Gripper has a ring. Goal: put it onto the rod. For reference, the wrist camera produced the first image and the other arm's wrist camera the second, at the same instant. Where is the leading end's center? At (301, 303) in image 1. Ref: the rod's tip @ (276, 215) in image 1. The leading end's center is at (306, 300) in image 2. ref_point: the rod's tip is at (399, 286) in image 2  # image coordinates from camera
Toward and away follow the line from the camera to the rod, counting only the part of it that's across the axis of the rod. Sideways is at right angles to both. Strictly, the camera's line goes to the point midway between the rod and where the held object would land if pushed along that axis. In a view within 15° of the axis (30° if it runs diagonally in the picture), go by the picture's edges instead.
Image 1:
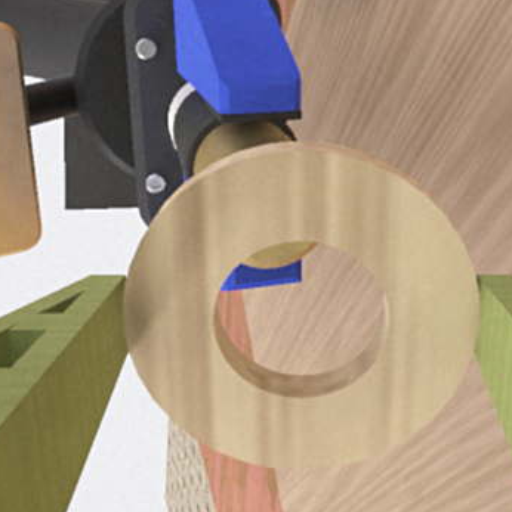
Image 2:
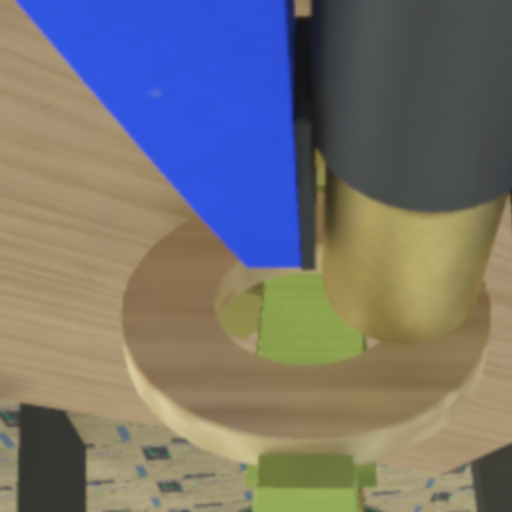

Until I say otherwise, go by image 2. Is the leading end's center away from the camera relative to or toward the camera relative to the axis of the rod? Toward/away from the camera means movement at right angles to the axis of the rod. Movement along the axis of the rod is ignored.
Away
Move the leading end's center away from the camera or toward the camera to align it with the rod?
Toward
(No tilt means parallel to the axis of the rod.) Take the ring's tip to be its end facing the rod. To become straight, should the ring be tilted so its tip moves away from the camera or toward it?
It should be tilted so its tip moves toward the camera.
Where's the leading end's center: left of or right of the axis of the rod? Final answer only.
Left
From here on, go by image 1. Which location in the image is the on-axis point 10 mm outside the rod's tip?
(294, 243)
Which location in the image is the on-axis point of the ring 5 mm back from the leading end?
(301, 322)
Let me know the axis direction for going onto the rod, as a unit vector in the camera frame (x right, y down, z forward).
[-0.26, -0.27, 0.93]
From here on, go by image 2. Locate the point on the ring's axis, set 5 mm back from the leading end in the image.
(307, 330)
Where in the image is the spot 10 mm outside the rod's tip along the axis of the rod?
(391, 332)
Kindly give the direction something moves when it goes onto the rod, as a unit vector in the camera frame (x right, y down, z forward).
[0.03, -0.39, -0.92]
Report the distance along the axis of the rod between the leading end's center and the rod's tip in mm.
6.1 mm
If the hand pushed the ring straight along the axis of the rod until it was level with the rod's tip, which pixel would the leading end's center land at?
(306, 270)
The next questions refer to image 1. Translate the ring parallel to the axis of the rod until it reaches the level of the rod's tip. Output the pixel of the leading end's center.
(290, 283)
